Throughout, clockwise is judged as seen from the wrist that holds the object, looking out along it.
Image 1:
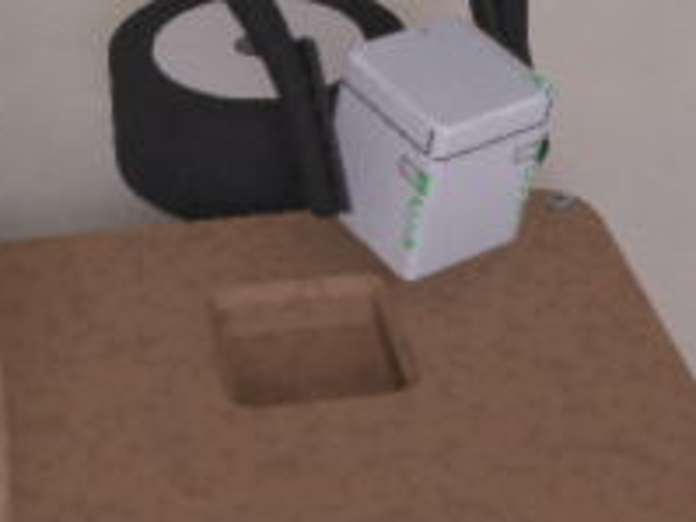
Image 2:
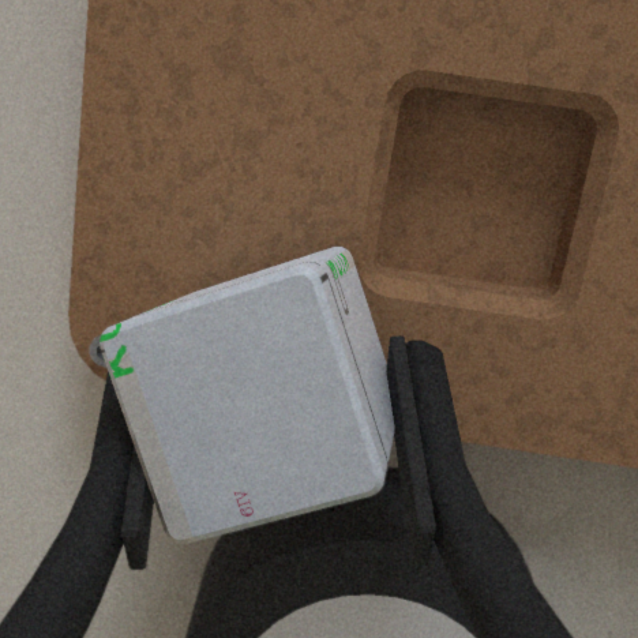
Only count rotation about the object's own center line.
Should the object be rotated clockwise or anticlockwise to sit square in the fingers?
Clockwise
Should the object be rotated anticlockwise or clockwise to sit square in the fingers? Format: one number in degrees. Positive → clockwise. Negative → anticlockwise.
+18
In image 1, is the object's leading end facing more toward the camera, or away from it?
Away
